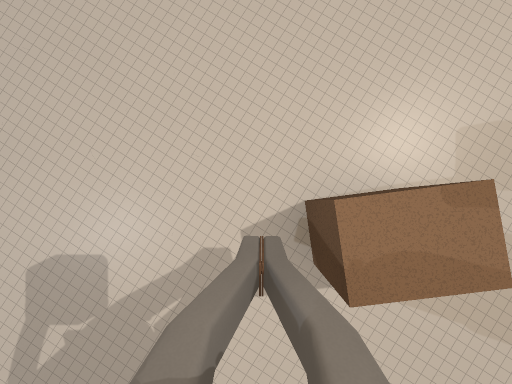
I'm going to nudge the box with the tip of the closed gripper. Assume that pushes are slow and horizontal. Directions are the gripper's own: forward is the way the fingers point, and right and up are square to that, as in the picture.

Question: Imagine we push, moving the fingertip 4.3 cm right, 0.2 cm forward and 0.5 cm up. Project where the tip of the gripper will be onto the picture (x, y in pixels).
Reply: (338, 241)

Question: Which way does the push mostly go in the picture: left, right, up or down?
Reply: right

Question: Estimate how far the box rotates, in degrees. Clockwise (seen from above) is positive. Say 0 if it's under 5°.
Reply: 0
